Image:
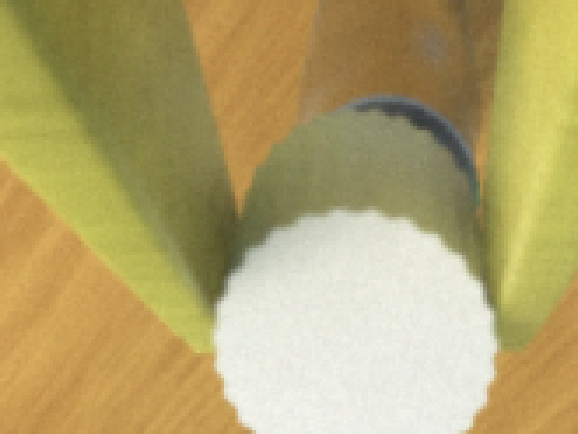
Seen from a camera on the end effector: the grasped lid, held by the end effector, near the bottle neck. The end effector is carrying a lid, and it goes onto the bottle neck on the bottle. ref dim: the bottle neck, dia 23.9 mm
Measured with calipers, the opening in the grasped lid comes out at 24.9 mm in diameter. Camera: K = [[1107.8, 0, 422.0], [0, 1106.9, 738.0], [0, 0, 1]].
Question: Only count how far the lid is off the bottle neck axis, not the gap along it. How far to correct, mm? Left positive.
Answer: -2.9 mm

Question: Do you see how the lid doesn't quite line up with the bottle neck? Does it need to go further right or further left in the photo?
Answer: It needs to go further right.
